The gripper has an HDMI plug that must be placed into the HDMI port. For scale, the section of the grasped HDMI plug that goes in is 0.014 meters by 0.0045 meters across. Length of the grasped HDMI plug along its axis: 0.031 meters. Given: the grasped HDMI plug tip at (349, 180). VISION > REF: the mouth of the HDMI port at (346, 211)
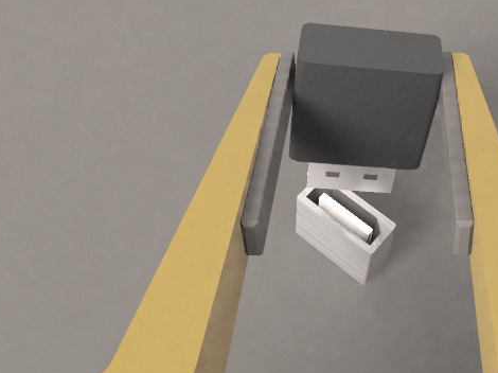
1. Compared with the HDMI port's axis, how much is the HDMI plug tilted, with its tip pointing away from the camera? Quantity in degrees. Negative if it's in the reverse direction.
-5

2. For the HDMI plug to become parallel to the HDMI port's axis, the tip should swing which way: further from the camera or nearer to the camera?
Further

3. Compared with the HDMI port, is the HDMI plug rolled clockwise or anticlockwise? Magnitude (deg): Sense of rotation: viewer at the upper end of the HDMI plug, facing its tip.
Anticlockwise, 37°

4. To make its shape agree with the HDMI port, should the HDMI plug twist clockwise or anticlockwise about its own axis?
Clockwise

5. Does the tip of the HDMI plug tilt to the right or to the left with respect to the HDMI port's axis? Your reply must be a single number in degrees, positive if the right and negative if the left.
-1

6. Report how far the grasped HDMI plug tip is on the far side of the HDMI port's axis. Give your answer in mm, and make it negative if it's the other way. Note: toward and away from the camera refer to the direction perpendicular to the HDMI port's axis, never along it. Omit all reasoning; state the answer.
1.6

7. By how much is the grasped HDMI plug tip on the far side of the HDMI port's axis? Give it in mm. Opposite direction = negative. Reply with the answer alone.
1.6

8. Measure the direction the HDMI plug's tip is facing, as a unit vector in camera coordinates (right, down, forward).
[-0.15, 0.71, 0.69]

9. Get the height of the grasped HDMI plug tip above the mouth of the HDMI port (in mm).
7.7 mm

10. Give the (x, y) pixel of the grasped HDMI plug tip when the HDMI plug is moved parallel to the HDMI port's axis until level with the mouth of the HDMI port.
(345, 203)
